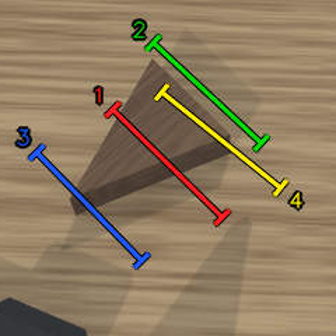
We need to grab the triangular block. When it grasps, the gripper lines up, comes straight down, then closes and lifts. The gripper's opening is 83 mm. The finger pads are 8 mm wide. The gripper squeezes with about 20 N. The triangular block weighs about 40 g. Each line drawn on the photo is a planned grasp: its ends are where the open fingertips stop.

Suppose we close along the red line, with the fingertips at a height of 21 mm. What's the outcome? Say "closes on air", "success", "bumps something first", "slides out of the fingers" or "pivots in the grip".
success
